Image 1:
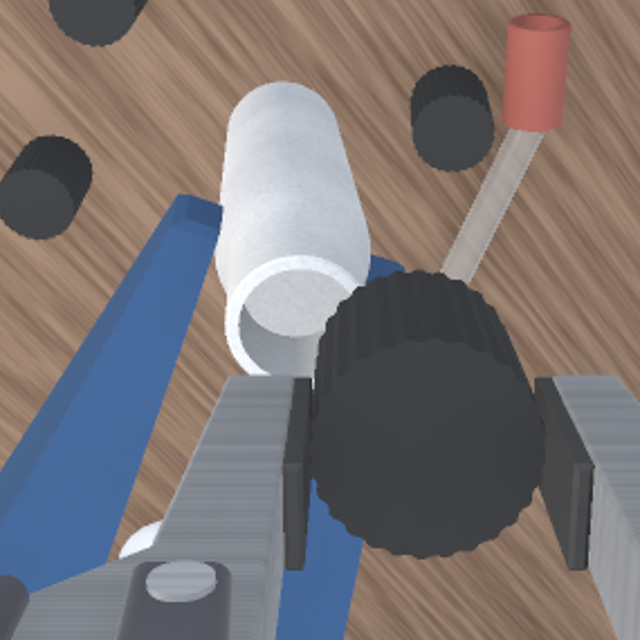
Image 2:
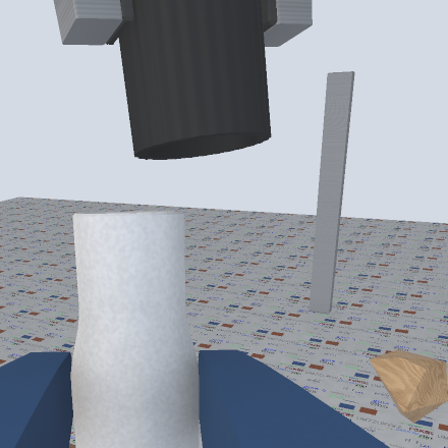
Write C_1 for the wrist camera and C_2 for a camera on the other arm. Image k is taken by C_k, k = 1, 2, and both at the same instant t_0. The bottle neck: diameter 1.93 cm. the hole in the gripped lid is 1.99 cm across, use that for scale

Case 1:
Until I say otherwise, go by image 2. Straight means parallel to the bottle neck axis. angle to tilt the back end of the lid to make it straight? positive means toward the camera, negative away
+3°

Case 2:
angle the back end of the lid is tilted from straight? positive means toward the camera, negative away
-3°

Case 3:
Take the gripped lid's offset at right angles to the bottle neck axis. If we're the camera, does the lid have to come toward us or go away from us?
toward us

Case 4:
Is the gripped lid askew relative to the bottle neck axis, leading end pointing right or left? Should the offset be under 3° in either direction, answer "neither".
Right

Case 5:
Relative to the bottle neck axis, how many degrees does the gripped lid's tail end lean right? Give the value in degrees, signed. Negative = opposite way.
-6

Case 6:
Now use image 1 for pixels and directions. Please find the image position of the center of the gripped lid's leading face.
(413, 363)

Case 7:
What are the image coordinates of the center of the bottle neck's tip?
(299, 326)

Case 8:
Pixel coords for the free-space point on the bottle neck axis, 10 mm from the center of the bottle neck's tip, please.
(302, 357)

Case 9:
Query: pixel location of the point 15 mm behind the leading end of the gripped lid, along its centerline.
(420, 408)

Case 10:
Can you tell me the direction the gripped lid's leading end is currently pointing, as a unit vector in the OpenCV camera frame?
[0.00, -0.29, 0.96]

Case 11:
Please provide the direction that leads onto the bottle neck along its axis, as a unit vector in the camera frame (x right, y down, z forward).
[-0.08, -0.38, 0.92]

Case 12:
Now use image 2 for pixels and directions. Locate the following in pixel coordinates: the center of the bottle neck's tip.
(128, 212)

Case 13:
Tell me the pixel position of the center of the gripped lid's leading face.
(202, 147)

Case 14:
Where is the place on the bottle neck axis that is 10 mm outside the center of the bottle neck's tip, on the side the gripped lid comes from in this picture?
(126, 150)

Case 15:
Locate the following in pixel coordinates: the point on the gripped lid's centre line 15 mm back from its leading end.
(192, 53)

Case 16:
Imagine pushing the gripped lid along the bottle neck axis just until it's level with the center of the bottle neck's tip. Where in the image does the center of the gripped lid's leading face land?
(202, 210)

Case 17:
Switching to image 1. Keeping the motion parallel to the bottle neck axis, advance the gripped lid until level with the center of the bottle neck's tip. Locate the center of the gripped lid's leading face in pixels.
(403, 330)

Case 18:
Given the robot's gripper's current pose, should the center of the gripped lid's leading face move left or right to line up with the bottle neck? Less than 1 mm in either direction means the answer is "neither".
Left

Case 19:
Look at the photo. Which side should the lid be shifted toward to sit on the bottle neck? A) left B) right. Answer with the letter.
A
